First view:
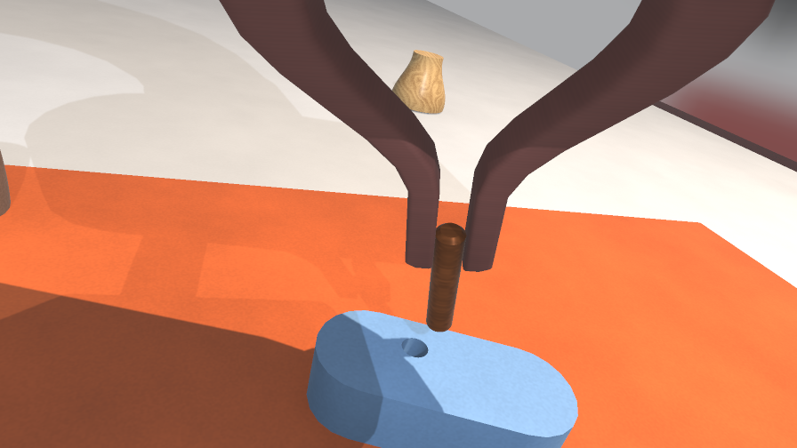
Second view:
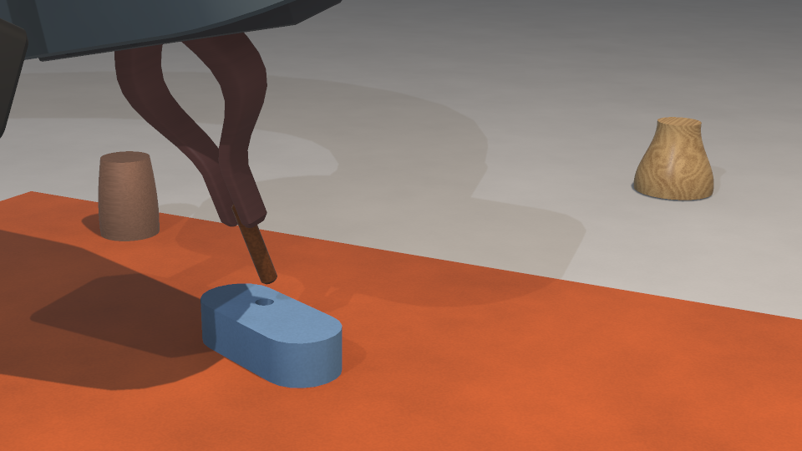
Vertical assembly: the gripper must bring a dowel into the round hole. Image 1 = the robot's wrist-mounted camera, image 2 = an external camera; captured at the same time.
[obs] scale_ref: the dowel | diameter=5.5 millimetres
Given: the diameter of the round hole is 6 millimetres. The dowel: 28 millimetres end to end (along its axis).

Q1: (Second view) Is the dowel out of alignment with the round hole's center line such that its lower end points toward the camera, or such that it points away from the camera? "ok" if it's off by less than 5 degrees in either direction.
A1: ok
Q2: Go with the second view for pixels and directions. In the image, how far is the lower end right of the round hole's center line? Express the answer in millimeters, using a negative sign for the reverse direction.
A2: 2
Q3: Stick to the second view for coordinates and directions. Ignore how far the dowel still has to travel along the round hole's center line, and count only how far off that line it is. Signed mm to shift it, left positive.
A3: 2 mm
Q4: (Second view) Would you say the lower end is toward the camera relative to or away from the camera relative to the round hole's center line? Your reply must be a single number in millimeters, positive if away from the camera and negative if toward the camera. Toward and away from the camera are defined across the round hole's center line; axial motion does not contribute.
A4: -3
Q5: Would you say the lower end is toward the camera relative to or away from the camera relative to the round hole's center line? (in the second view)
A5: Toward
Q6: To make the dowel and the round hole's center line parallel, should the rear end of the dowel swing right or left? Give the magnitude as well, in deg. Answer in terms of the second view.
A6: Right, 19 degrees
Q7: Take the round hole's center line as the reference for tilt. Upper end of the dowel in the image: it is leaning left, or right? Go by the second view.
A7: left
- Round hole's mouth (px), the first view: [414, 347]
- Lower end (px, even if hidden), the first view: [438, 323]
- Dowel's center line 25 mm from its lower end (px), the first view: [449, 241]
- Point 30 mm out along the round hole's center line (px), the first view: [451, 231]
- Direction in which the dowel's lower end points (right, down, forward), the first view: [-0.01, 0.72, 0.69]
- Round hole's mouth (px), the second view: [264, 302]
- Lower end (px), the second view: [270, 281]
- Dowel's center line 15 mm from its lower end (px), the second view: [253, 239]
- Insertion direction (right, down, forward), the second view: [-0.01, 0.95, 0.30]
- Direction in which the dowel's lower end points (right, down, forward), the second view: [0.30, 0.88, 0.36]
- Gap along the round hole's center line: 8 mm
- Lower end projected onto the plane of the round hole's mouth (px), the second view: [270, 304]
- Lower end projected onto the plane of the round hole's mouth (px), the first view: [429, 350]
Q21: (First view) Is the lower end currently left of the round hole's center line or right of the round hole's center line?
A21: Right
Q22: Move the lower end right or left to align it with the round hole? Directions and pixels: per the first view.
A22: Left
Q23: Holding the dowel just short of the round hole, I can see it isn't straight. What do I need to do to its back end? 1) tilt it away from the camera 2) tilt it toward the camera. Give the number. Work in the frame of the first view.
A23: 1
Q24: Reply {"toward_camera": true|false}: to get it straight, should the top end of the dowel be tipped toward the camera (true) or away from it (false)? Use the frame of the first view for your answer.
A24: {"toward_camera": false}
